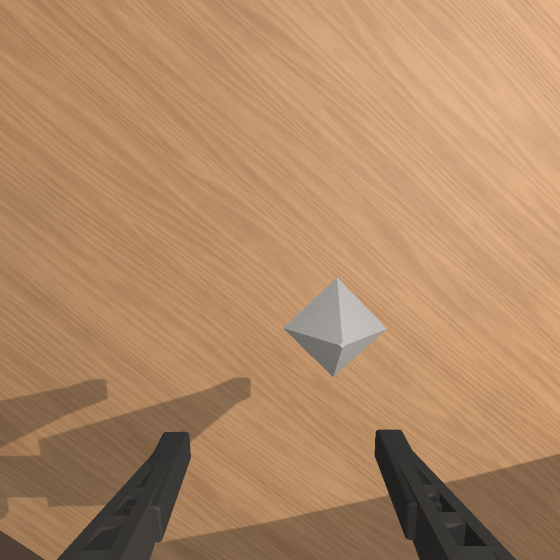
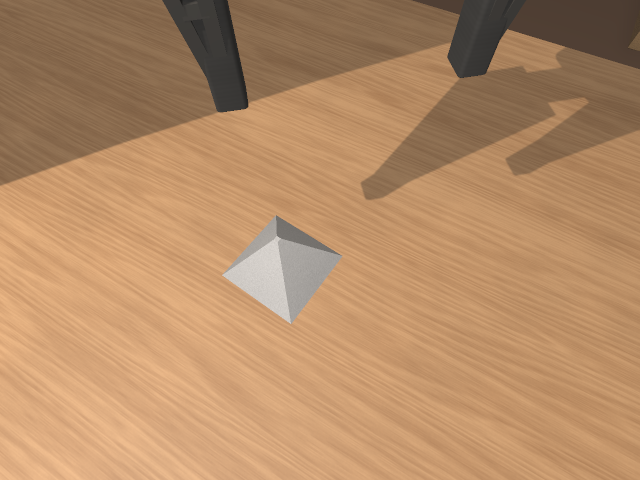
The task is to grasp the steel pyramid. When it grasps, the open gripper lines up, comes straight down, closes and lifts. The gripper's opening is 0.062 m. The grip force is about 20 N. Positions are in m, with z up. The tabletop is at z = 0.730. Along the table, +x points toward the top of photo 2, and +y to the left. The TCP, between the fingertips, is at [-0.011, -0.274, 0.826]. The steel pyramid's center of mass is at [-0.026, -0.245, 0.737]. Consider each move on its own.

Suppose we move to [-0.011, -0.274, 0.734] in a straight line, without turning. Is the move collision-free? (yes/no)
no

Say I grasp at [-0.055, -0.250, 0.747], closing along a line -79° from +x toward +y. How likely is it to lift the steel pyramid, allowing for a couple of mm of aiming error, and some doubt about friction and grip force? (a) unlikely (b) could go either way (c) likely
a

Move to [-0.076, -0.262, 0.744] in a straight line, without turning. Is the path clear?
Yes

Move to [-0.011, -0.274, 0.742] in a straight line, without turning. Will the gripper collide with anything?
Yes.
